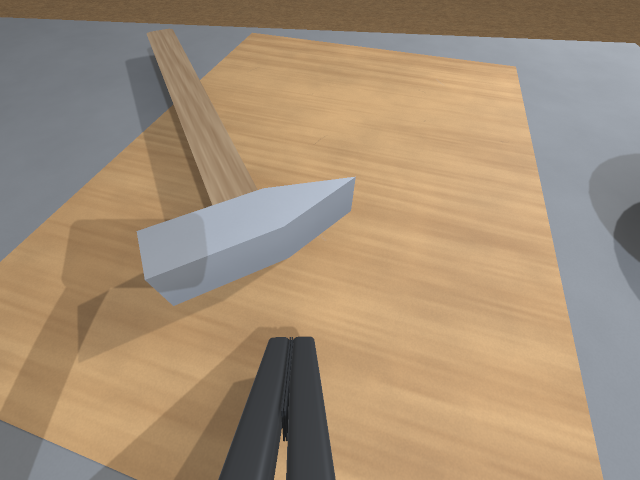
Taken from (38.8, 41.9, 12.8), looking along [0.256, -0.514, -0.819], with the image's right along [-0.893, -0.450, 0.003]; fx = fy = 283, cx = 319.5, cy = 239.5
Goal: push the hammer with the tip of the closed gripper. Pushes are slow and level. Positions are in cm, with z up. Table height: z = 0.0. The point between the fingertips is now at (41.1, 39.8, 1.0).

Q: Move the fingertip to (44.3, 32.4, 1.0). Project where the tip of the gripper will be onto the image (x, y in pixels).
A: (308, 201)

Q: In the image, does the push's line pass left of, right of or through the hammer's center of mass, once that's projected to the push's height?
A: Right of it

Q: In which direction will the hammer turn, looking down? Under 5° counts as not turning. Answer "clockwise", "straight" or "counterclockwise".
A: counterclockwise
